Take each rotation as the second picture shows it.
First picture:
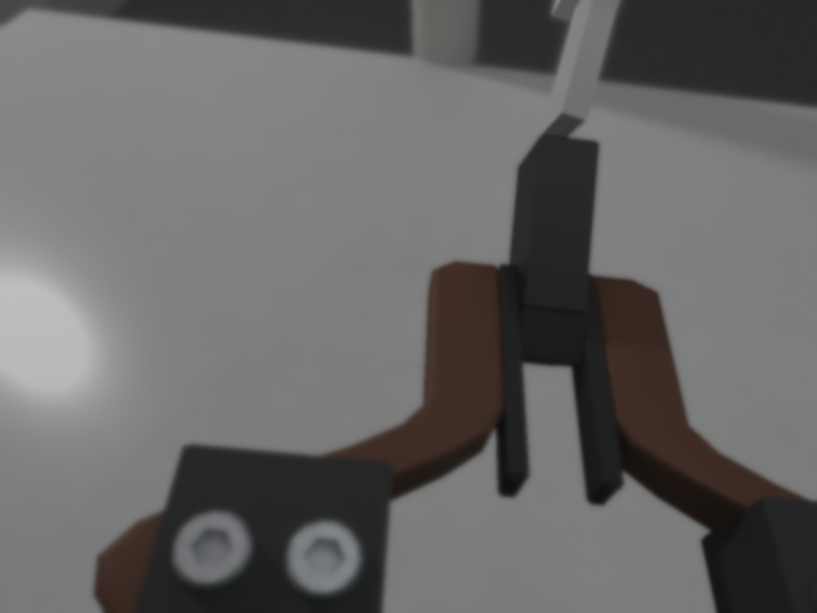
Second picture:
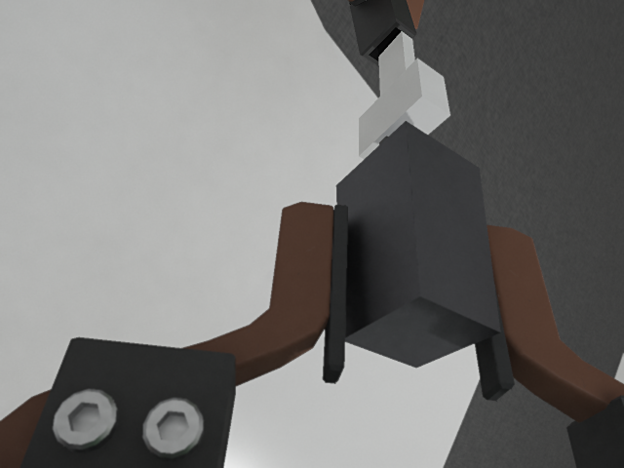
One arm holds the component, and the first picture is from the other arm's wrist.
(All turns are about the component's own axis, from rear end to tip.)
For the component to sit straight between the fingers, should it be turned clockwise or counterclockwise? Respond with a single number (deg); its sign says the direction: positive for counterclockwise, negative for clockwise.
27
